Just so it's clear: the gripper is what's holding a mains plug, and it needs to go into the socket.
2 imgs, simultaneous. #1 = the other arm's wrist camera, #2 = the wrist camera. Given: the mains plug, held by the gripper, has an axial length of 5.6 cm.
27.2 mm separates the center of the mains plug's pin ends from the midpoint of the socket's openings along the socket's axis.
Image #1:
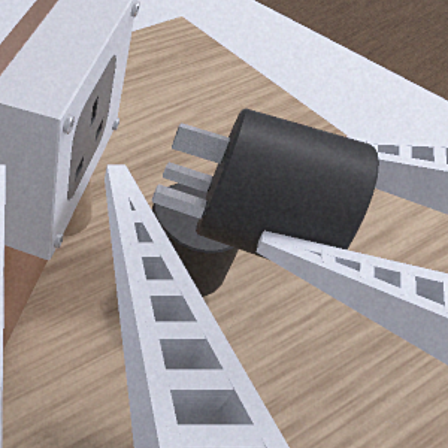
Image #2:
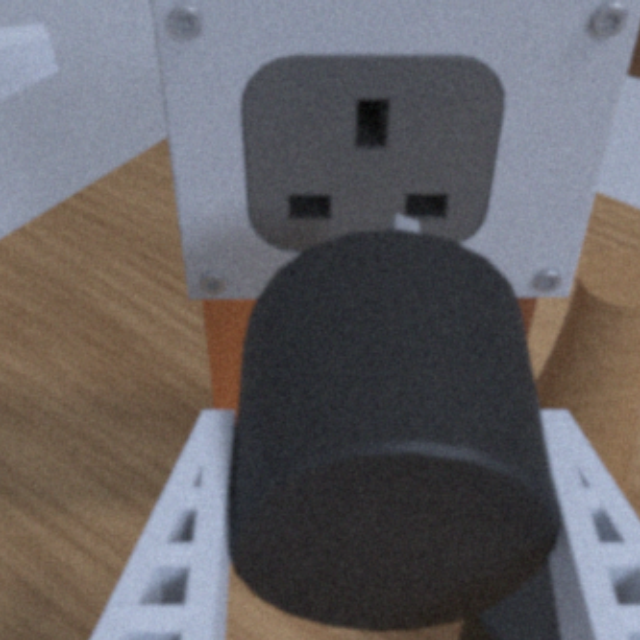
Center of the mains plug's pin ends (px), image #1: (168, 155)
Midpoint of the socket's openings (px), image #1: (92, 128)
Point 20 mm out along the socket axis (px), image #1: (148, 144)
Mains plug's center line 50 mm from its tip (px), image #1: (324, 205)
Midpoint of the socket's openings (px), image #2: (370, 162)
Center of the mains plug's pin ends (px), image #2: (376, 268)
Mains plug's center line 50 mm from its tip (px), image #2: (389, 517)
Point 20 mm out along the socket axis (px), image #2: (375, 229)
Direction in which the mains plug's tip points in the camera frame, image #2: [0.01, -0.78, 0.62]
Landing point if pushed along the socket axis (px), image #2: (369, 175)
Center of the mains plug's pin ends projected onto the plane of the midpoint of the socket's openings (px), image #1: (91, 134)
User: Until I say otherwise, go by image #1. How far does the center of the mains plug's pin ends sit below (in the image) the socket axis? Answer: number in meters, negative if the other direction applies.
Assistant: 0.0020
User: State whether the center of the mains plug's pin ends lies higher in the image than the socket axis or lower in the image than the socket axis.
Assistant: Lower
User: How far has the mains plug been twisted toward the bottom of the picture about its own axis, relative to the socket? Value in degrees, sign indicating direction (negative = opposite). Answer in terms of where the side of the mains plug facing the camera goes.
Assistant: -21
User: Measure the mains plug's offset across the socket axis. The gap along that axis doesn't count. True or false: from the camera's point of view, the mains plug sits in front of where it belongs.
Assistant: False
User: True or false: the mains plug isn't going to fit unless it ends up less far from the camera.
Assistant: True
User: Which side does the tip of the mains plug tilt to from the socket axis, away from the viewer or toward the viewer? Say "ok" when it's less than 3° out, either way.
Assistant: ok
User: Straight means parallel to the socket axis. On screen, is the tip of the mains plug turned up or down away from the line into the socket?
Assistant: up
